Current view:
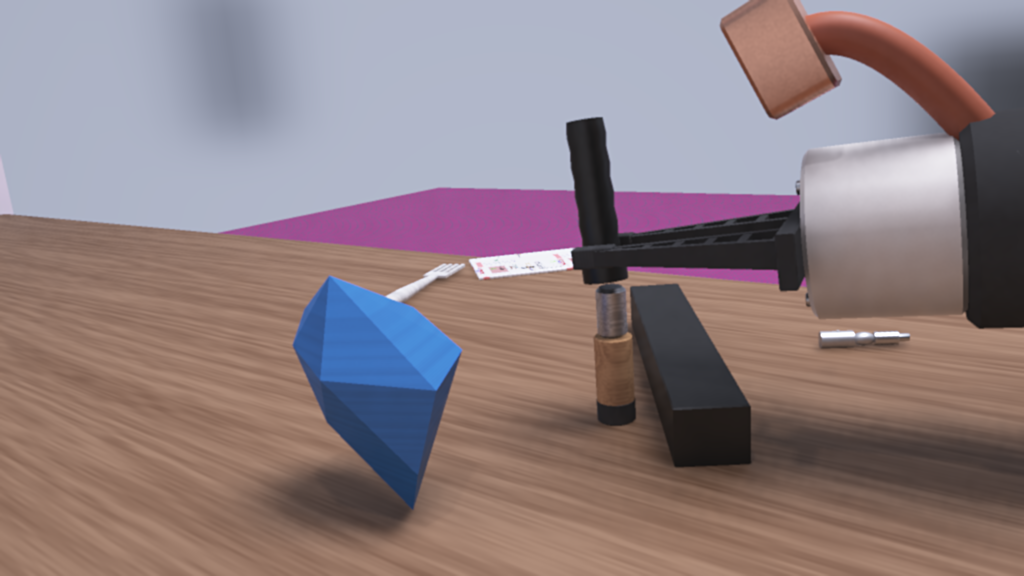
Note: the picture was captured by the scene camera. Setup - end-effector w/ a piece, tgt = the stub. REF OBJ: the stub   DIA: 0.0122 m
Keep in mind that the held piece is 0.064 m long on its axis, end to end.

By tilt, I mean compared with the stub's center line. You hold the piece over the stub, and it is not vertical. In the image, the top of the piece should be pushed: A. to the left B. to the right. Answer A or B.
B
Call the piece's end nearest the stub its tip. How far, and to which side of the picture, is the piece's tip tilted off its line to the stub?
4.8° to the right
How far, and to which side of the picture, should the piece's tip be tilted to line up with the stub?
4.8° to the left
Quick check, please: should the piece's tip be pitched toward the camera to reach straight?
No
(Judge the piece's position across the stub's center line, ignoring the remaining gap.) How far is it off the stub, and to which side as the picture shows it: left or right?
1.6 mm to the left
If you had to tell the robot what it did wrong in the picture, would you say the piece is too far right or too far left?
I'd say it's too far left.
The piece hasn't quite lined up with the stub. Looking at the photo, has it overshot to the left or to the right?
It has overshot to the left.
